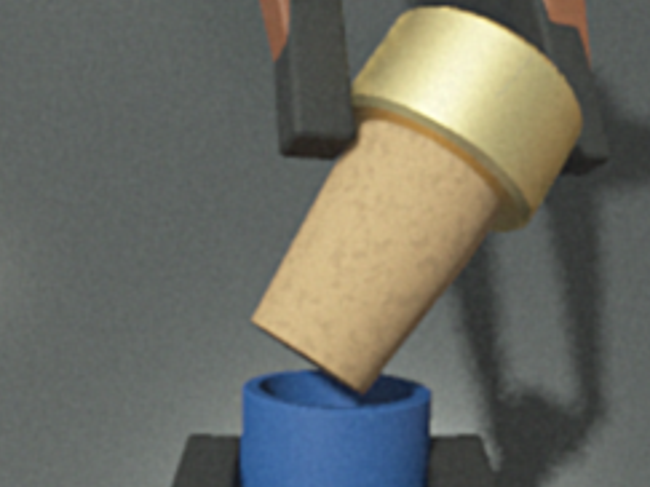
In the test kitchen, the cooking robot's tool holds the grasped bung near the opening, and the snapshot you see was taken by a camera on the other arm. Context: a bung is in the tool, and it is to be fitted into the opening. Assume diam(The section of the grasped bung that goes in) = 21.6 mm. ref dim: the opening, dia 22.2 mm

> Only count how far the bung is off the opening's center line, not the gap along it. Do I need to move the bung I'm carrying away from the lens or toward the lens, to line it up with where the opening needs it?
I need to move it away from the lens.
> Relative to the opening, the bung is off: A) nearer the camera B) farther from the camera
A
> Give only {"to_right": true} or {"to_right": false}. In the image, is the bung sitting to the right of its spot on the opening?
{"to_right": false}
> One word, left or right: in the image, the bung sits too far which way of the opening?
left
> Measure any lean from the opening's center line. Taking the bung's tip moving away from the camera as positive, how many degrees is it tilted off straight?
-13.9°
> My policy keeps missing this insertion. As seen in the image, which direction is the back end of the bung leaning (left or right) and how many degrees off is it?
Right, 31.3 degrees
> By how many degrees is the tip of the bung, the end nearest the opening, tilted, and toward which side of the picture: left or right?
31.3° to the left
